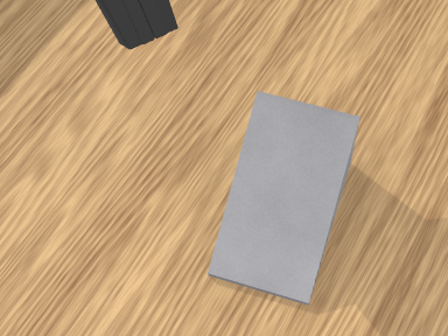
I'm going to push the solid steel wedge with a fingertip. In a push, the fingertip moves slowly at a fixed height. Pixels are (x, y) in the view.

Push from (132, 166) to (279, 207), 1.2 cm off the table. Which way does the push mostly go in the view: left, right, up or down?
right

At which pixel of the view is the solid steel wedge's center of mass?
(289, 183)

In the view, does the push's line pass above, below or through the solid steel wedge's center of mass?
Below it

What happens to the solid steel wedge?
It slides, and turns counterclockwise by about 35° (seen from above).
